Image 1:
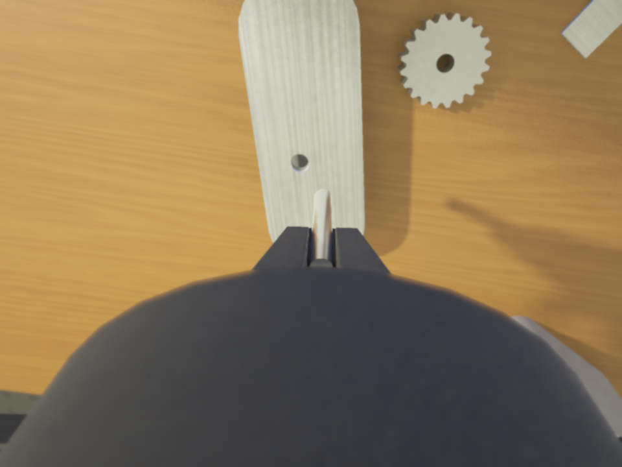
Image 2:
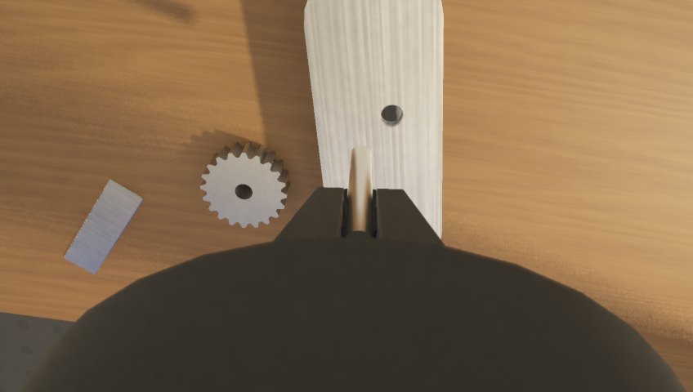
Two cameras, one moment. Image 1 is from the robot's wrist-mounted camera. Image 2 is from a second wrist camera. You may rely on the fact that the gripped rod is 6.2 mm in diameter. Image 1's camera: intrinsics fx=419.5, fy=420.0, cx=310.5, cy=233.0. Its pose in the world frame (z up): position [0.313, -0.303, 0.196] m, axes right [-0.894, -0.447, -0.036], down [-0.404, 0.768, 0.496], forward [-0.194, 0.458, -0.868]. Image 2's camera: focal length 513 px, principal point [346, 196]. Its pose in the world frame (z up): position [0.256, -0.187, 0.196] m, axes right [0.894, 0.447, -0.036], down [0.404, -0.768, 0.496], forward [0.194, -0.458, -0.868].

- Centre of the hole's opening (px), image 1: [299, 163]
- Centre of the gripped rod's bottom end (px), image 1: [323, 196]
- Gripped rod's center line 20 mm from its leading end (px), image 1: [322, 223]
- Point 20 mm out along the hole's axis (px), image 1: [296, 181]
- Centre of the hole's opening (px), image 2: [391, 115]
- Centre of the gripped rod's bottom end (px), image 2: [361, 154]
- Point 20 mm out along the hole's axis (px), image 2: [394, 138]
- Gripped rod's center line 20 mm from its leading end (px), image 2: [360, 187]
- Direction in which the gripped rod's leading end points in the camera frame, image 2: [0.04, -0.50, 0.87]
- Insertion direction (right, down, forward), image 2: [0.04, -0.50, 0.87]
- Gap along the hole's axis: 33.5 mm
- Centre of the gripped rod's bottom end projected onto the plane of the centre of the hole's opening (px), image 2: [362, 114]
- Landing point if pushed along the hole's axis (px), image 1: [323, 164]
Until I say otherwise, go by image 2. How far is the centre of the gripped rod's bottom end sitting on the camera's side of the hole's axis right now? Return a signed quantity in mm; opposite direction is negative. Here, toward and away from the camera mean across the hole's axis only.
1.2
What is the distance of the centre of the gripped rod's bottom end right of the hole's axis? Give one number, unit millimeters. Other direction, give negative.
-10.3
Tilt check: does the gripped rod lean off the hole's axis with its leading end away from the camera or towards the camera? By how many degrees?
0°
